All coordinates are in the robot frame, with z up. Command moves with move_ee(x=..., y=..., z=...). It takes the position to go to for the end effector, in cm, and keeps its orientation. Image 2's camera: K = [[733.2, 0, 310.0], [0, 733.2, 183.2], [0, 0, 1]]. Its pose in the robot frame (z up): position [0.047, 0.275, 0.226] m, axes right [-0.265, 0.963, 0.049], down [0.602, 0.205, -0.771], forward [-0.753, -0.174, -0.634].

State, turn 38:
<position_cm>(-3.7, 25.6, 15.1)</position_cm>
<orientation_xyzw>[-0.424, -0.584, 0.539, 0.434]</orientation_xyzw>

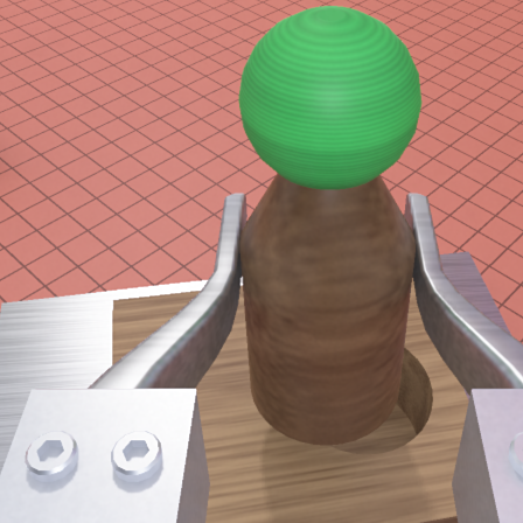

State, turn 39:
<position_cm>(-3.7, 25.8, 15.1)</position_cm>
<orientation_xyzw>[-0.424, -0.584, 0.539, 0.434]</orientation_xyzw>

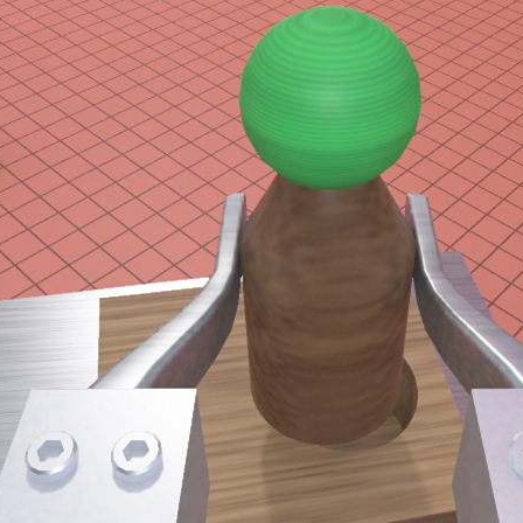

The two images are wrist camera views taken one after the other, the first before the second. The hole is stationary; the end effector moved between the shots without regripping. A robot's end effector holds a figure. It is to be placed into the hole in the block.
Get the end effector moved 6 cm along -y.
move_ee(x=-3.7, y=19.8, z=15.1)

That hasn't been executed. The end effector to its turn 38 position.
move_ee(x=-3.7, y=25.6, z=15.1)
